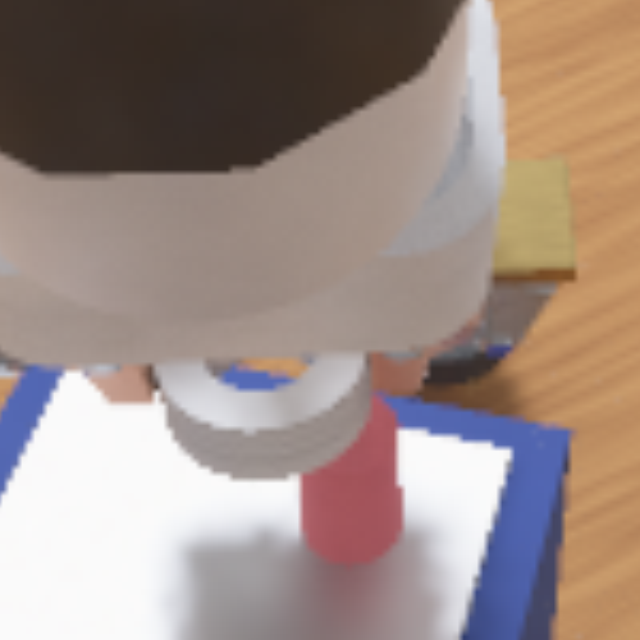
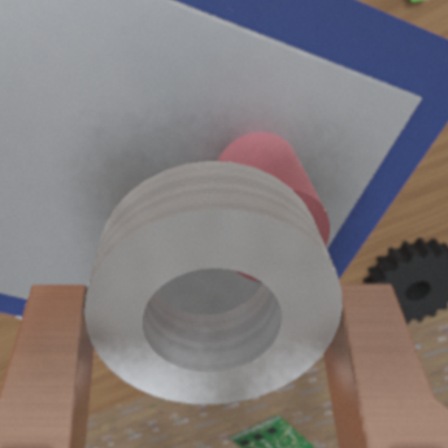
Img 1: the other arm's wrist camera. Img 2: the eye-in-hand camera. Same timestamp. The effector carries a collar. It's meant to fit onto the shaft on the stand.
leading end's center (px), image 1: (268, 398)
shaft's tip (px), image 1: (345, 431)
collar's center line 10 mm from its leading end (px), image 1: (262, 361)
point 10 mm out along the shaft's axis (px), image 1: (343, 395)
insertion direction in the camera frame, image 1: [0.03, 0.65, 0.76]
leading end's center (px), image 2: (207, 269)
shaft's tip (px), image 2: (276, 239)
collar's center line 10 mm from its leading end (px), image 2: (210, 307)
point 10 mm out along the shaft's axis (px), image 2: (286, 270)
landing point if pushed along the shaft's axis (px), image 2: (204, 238)
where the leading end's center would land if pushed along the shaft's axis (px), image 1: (272, 433)
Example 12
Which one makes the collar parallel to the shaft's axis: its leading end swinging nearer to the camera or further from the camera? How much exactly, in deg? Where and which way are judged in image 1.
nearer, 1°
